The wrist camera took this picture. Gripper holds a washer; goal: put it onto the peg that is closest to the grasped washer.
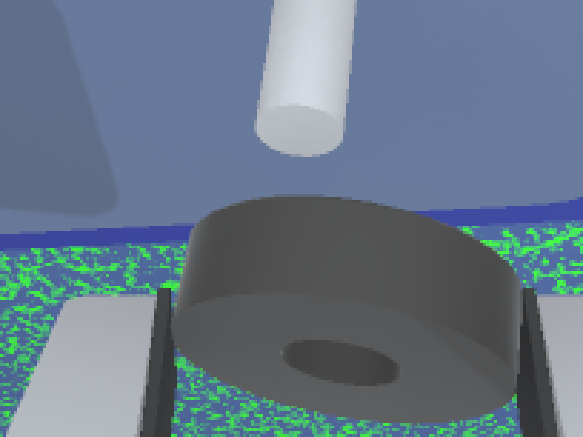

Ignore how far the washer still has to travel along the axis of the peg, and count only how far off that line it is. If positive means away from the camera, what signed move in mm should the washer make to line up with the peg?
-12 mm
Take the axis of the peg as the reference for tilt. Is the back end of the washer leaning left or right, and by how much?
Left, 3°
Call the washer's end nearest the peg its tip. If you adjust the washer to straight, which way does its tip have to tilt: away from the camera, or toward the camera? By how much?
Away from the camera, 8 degrees
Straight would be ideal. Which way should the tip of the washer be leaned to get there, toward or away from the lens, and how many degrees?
Away from the lens, 8°
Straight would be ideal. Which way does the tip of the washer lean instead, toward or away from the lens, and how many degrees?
Toward the lens, 8°
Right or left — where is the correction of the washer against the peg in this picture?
Left
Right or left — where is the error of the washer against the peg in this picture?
Right
